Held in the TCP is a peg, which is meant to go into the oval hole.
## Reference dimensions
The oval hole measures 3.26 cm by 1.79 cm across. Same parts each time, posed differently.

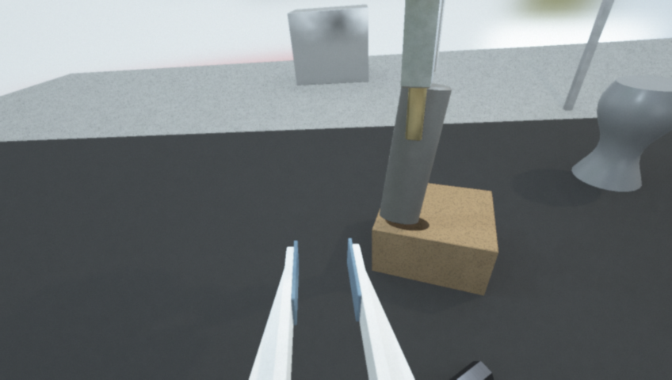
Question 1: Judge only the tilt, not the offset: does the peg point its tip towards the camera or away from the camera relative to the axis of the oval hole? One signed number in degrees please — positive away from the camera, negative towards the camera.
-6
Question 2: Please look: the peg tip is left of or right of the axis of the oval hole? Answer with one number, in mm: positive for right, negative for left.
-6.3
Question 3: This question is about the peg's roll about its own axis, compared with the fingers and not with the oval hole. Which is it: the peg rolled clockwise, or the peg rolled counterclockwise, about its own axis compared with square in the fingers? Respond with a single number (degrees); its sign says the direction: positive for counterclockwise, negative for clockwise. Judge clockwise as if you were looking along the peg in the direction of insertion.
7
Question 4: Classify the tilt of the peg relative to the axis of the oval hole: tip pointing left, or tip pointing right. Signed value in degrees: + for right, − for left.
-7
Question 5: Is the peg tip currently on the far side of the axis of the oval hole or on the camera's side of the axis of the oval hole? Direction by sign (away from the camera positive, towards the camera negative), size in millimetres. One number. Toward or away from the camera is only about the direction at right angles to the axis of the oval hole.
-2.5
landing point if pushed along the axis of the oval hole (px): [398, 223]

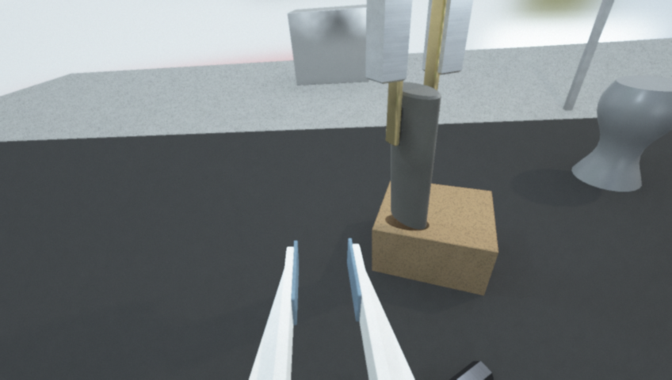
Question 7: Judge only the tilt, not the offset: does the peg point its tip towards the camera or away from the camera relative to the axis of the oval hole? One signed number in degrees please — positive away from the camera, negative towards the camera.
8
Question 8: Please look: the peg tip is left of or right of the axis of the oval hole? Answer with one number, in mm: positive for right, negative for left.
0.6
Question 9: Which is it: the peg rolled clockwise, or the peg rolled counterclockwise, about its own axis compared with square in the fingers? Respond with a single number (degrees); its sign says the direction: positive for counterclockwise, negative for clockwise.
18
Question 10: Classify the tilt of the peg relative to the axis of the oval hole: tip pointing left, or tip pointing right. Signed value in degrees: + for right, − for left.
1
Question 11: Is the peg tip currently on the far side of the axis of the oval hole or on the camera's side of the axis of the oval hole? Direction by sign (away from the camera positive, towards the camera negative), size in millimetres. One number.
-8.1
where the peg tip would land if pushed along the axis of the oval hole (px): [407, 229]

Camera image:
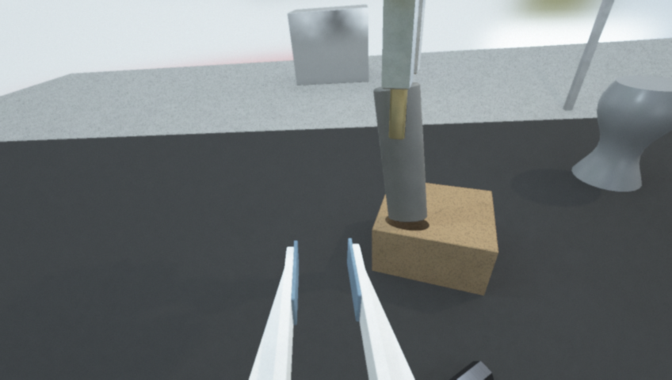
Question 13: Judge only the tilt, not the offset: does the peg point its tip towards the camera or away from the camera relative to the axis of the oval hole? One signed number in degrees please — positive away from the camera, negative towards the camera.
-6
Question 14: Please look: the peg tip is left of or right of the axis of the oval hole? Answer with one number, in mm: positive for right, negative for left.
0.2
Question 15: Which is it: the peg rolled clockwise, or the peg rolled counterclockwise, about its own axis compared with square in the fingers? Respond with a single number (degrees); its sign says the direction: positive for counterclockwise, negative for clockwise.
4
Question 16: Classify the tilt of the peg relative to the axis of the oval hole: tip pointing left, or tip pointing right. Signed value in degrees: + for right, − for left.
8
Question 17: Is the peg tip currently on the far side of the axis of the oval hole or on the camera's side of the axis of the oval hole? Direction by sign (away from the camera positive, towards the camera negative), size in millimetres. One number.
2.1
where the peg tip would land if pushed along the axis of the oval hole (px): [407, 220]

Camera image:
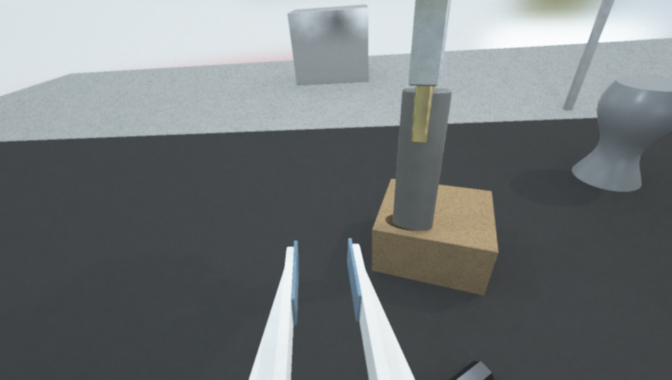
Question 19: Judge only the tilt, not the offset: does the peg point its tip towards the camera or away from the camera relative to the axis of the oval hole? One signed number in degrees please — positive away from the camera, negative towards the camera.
-8
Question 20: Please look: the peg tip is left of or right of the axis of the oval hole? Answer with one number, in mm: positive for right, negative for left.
3.8
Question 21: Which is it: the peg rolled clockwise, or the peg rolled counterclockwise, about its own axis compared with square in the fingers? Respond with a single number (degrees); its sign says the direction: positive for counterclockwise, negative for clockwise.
0
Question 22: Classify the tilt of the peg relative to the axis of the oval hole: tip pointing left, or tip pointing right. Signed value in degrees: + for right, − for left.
-1
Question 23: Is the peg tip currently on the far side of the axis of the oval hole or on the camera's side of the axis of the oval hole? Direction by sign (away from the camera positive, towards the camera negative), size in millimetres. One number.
-4.5
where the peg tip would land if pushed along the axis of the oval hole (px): [411, 226]

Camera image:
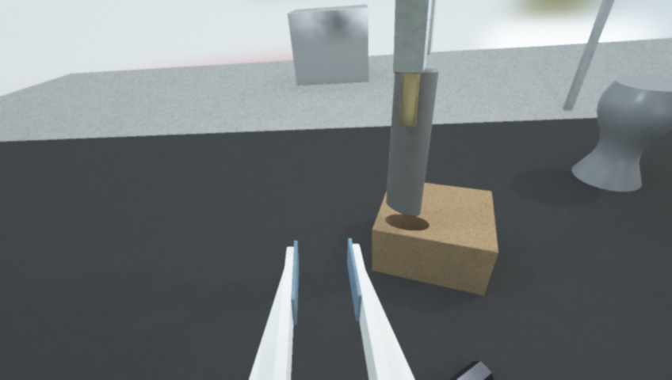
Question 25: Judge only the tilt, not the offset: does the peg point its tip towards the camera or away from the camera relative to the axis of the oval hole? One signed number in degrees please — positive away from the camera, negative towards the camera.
-8
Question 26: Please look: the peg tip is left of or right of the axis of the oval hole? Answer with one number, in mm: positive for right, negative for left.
-3.9
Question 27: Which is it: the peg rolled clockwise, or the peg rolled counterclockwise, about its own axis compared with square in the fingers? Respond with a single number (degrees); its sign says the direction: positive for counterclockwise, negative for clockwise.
-27
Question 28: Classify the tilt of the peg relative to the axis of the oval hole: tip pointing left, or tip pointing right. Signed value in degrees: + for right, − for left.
-1
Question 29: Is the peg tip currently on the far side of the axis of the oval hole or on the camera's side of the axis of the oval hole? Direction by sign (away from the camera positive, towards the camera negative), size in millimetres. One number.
0.1
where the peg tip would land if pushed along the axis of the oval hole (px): [401, 221]

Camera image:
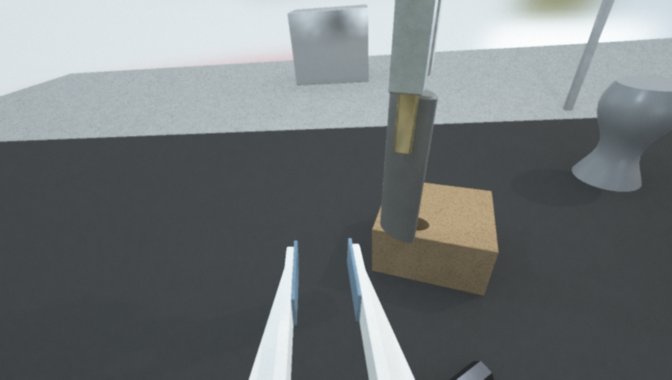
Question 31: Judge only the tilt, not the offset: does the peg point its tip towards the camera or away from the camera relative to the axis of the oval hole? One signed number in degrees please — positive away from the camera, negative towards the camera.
-1
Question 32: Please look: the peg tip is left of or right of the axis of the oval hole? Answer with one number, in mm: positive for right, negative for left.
-6.7
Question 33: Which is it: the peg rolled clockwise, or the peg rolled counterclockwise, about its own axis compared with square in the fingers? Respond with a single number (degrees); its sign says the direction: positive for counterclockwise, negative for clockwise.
-32
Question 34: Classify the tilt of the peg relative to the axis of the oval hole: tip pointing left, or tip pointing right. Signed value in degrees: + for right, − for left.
-2
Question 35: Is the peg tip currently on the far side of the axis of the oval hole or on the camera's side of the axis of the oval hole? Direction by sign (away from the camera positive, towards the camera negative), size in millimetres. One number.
-20.9
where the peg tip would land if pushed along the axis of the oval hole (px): [396, 240]

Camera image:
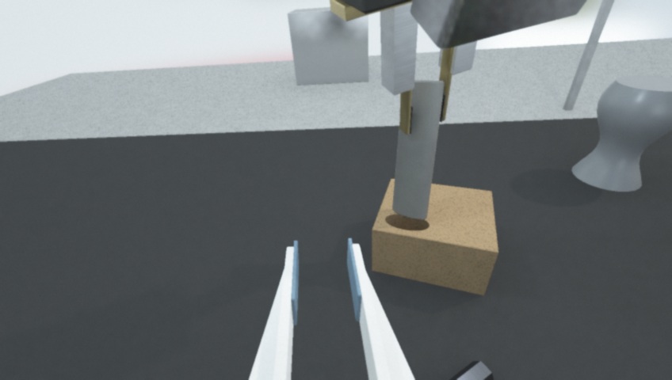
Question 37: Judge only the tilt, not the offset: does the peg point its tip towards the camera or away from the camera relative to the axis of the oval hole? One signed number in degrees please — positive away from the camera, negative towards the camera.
-16
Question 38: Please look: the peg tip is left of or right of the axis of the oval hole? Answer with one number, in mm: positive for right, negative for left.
0.9
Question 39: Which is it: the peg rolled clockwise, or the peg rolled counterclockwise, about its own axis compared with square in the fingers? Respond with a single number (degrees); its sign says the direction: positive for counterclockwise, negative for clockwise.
31
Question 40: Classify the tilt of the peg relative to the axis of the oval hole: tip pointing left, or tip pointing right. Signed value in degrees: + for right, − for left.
-1
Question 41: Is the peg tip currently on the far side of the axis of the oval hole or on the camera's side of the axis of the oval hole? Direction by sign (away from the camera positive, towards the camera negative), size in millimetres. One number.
6.6
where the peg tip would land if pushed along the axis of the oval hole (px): [408, 216]

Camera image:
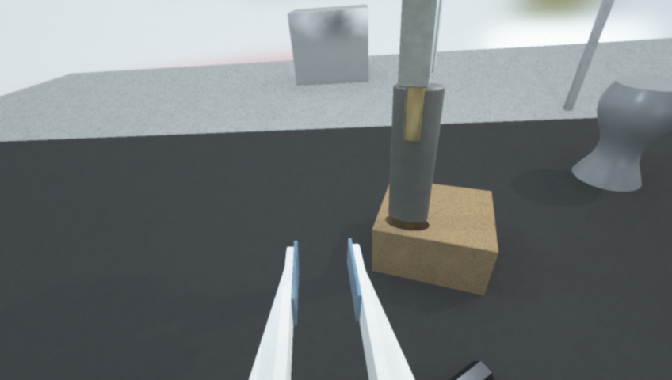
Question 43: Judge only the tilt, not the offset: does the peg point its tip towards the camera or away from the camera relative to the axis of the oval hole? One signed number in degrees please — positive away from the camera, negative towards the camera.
0
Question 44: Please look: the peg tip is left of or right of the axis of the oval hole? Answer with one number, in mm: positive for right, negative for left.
0.0
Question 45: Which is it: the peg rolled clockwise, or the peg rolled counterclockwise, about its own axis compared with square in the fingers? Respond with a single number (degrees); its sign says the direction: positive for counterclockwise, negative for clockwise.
0
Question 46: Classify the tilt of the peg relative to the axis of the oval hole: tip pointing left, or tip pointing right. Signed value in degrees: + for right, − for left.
0
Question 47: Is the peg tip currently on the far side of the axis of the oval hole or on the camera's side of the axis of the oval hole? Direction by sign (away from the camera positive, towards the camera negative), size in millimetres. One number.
0.0
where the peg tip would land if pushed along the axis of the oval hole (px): [406, 222]
